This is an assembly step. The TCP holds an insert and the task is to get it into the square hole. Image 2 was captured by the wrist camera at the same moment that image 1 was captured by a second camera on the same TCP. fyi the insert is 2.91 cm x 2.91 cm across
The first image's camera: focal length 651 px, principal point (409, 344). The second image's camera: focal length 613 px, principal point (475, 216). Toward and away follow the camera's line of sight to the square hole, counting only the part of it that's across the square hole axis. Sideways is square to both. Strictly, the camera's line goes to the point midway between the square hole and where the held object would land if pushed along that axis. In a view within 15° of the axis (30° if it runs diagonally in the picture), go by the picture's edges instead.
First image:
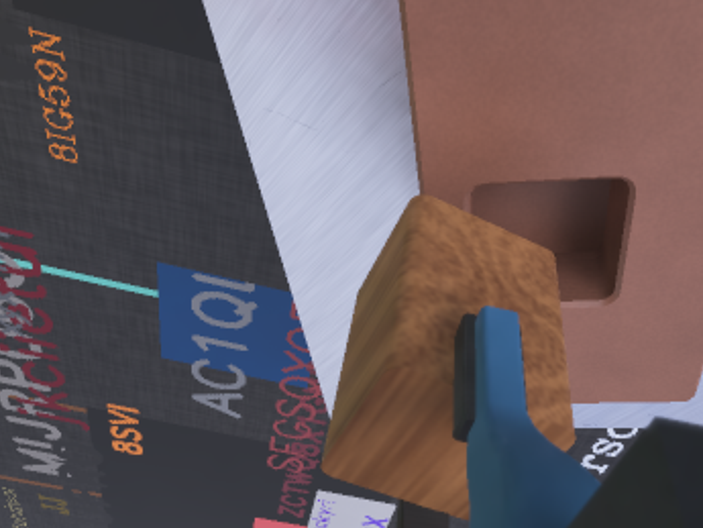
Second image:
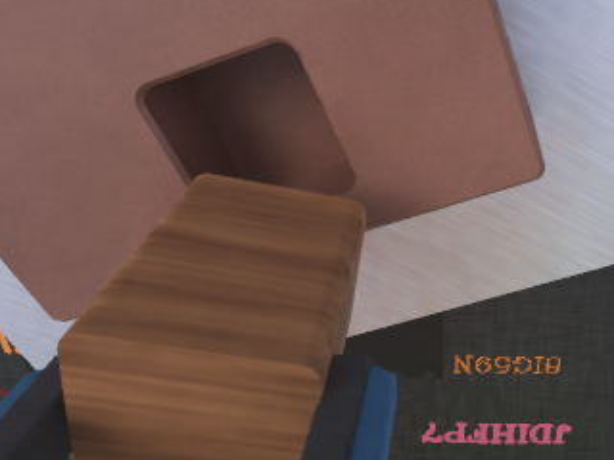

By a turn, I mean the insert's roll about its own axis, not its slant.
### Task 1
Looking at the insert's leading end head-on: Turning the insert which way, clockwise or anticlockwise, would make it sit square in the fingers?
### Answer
clockwise
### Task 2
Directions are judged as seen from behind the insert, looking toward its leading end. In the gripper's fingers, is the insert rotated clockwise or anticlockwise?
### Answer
clockwise
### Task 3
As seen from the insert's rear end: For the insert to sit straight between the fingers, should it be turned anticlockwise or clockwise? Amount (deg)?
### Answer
anticlockwise, 13 degrees
